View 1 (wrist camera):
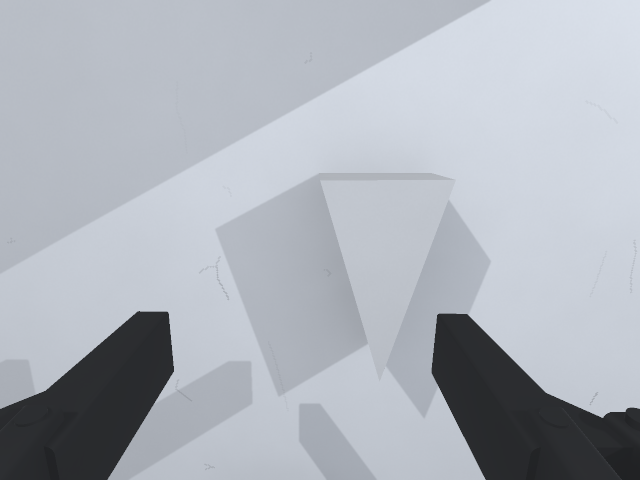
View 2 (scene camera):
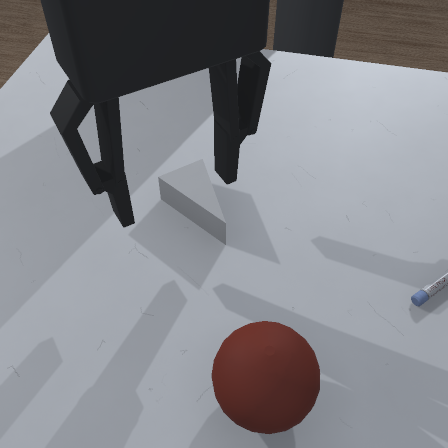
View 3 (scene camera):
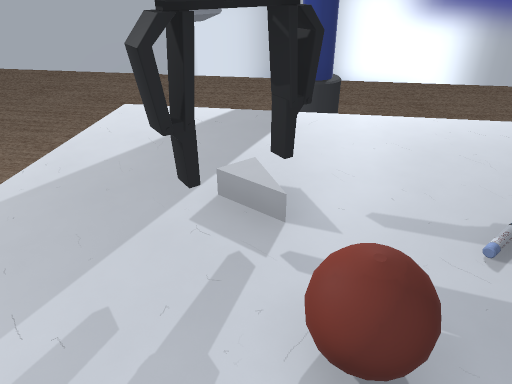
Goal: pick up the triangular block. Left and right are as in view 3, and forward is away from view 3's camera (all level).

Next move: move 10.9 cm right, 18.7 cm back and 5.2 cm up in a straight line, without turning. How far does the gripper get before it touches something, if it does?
All the way
